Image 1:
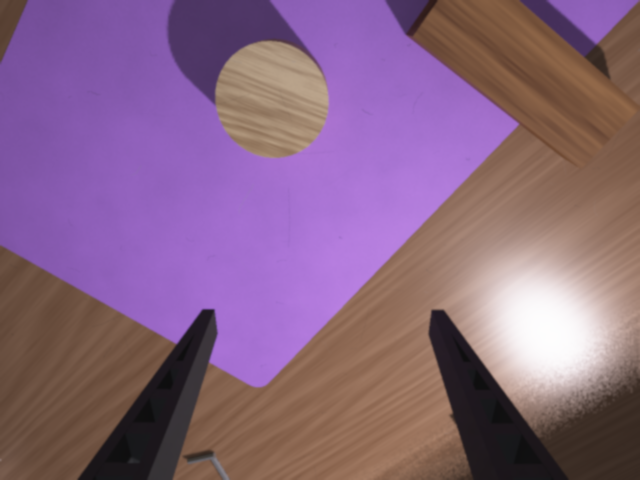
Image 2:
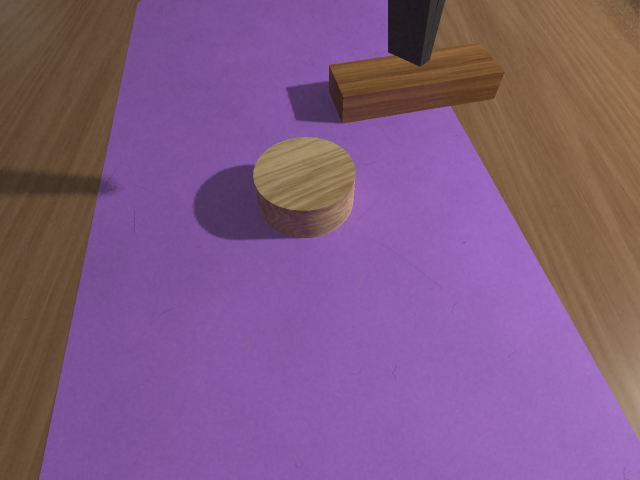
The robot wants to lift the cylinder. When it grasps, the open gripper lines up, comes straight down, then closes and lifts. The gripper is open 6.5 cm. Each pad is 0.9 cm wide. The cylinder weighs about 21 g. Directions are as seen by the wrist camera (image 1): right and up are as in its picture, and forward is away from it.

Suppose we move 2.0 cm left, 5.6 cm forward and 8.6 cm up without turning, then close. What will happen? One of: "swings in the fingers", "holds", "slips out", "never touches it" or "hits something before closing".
holds

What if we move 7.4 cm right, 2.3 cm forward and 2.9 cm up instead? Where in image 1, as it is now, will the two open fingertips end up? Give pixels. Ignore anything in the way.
(438, 229) and (621, 229)

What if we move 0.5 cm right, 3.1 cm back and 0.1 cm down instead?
(206, 349) and (481, 350)

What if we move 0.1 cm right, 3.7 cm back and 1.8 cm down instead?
(182, 429) and (473, 430)

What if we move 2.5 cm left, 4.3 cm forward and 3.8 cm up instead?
(179, 206) and (341, 206)

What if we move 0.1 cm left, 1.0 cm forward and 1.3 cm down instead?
(221, 354) and (419, 354)

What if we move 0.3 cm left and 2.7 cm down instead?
(204, 411) and (418, 412)

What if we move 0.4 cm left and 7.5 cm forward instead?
(243, 292) and (381, 293)
